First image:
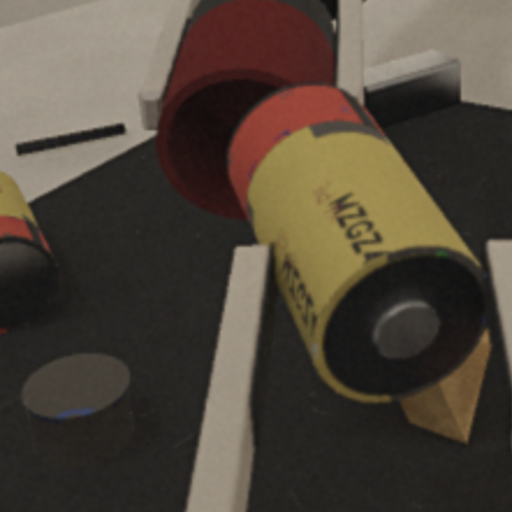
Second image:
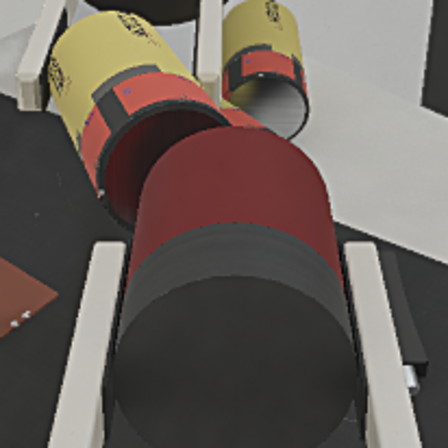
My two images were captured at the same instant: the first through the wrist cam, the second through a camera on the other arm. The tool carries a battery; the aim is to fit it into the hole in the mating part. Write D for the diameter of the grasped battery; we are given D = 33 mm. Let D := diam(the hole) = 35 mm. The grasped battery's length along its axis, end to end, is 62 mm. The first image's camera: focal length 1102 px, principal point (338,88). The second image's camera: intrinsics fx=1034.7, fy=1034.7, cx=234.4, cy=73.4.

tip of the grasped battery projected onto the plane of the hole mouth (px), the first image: (302,128)
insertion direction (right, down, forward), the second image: [0.00, 0.39, -0.92]
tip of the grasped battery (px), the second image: (172,172)
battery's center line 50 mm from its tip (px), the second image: (118,84)
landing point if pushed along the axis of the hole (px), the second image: (170,192)
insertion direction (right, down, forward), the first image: [0.02, -0.48, 0.88]
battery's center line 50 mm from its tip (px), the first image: (382,288)
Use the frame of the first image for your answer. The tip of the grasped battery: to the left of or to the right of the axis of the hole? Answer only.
right
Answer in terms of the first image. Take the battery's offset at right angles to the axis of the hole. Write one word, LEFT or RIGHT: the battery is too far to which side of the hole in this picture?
RIGHT
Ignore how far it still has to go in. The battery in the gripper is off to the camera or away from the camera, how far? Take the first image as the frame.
To the camera, 6.8 mm.
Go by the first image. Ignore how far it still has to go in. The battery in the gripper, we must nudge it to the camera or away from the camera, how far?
Away from the camera, 6.8 mm.
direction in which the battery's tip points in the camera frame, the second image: [0.33, 0.37, -0.87]
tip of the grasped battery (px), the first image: (300,150)
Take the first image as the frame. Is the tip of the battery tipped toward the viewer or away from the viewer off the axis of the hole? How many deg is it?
away, 3°
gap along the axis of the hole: 9.0 mm
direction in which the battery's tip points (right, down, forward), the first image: [-0.32, -0.45, 0.84]
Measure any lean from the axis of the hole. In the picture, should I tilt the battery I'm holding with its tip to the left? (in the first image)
No
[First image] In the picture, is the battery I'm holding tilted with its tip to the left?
Yes
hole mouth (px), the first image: (244,147)
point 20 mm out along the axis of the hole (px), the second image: (234,166)
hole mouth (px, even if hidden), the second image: (234,211)
